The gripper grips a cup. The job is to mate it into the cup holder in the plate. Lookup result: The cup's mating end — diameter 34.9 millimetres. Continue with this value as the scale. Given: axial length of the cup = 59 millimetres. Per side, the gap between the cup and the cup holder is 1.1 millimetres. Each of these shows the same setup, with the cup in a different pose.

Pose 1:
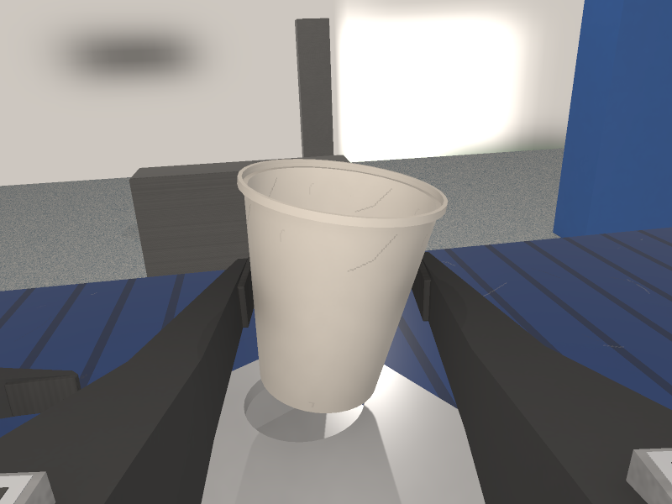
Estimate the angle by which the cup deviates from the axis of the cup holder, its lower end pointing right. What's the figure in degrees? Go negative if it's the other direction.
-9
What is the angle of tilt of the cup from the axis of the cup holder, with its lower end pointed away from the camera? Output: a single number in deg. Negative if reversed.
1
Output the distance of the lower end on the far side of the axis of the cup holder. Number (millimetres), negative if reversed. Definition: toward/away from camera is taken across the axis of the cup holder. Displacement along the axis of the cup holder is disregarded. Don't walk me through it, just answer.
-1
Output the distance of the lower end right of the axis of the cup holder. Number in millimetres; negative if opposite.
5

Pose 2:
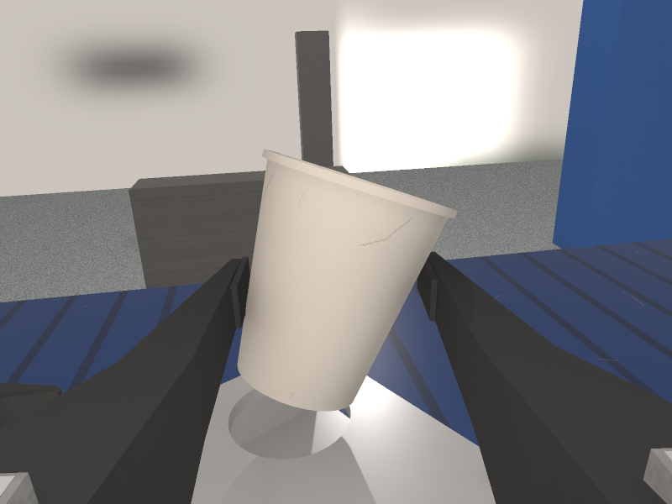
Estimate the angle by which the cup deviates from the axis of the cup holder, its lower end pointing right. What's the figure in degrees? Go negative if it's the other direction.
-21
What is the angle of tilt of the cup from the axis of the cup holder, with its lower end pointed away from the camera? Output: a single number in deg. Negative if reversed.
-9
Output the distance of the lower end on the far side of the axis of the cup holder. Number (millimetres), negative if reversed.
-4
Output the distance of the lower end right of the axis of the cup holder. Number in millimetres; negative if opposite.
3

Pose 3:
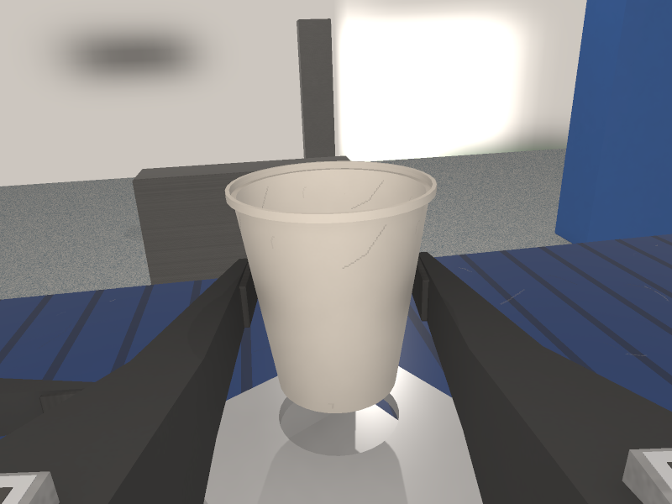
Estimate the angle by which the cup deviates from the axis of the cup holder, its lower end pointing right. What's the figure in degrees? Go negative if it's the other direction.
0
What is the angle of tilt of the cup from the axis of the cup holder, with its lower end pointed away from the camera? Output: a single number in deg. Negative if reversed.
0
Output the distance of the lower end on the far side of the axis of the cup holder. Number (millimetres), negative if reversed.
0
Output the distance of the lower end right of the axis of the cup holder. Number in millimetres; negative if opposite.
0

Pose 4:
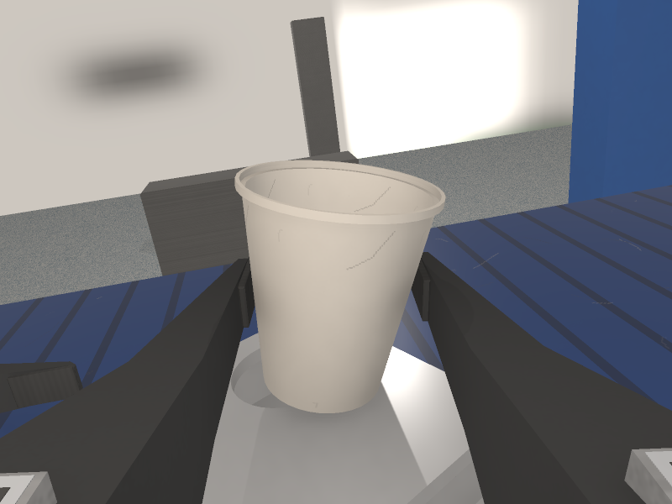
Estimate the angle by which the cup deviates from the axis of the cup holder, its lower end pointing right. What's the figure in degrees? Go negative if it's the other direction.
-12
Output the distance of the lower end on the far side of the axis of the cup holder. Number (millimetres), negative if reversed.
-12
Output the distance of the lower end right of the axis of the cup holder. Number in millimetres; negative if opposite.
10

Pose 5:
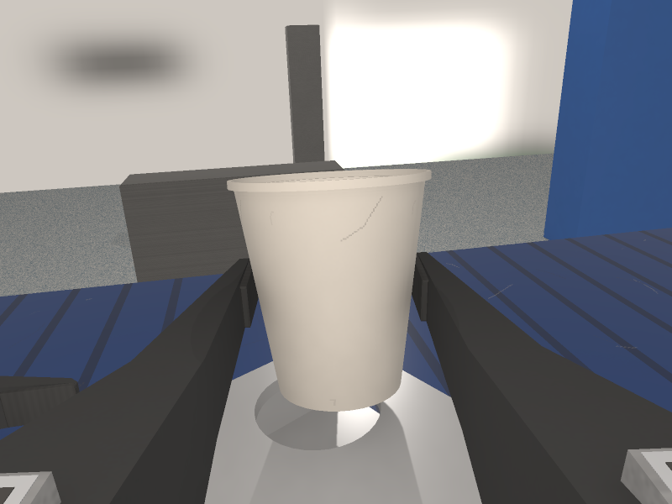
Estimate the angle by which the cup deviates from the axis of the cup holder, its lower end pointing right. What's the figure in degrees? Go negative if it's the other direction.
1
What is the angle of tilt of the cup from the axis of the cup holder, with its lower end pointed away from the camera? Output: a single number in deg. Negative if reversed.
-10
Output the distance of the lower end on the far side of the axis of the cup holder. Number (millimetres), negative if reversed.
0
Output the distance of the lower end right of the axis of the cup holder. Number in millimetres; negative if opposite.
7

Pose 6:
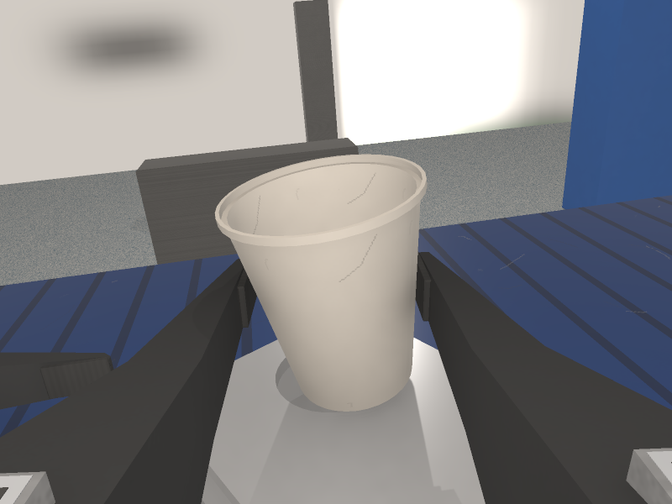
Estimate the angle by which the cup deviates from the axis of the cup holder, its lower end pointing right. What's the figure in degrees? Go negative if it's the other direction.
6
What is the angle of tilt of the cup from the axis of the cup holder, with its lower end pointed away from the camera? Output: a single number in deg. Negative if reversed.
4
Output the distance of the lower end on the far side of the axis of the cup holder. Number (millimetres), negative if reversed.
-3
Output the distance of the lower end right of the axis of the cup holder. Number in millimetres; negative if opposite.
6

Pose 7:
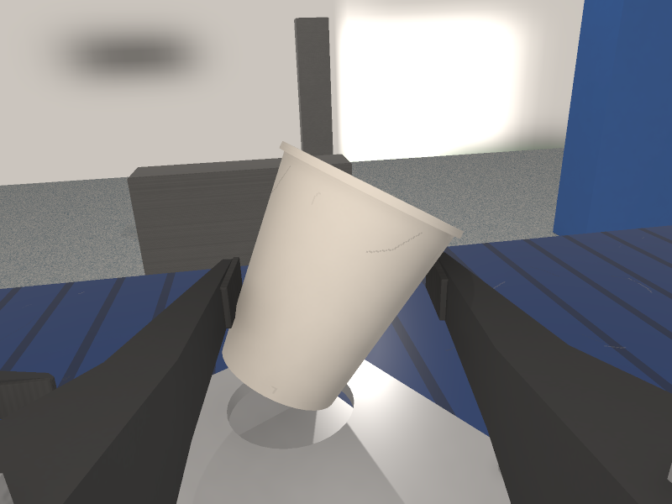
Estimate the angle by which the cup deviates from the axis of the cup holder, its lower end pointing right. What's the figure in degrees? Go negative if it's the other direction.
-30
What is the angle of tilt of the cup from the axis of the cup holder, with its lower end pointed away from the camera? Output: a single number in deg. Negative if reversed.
-8
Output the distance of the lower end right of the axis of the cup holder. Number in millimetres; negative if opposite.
-3

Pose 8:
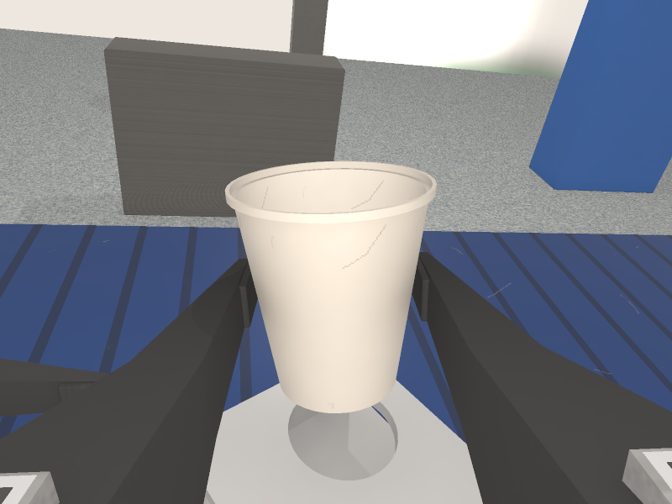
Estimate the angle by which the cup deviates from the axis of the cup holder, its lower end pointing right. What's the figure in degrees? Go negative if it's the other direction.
10
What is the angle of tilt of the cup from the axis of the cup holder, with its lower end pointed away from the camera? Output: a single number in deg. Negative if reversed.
-10
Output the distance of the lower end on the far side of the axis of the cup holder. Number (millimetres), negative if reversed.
-3
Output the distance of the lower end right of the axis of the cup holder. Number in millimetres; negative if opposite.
-5
